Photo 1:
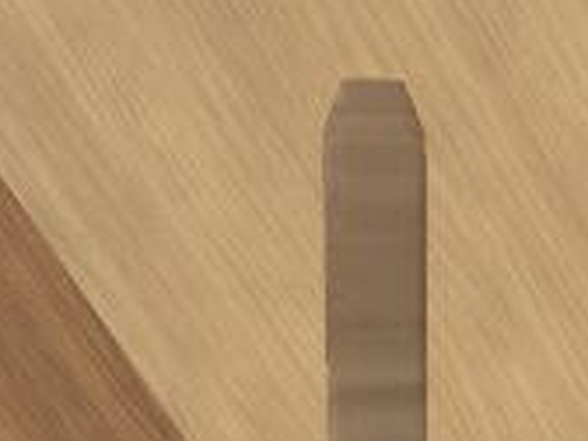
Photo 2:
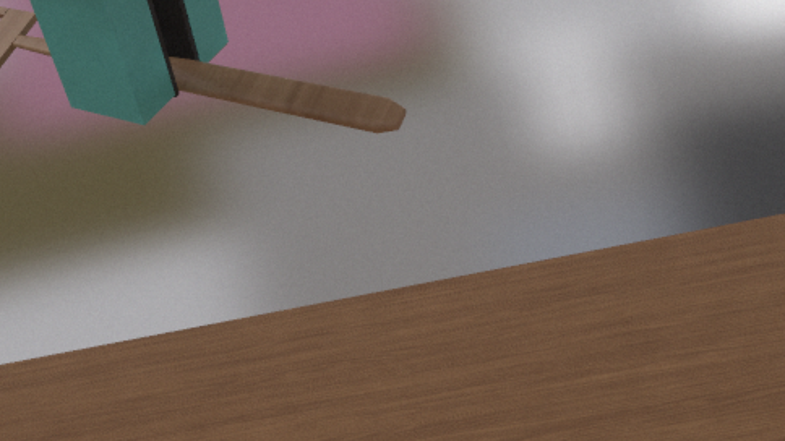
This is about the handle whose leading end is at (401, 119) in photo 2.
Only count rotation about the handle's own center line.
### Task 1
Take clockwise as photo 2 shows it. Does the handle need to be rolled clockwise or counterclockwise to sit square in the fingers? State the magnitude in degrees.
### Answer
clockwise, 16°

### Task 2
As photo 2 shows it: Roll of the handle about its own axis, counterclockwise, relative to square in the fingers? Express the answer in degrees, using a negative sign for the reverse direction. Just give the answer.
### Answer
16

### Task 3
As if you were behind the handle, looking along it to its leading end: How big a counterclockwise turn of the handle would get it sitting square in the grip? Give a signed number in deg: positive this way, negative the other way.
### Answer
16
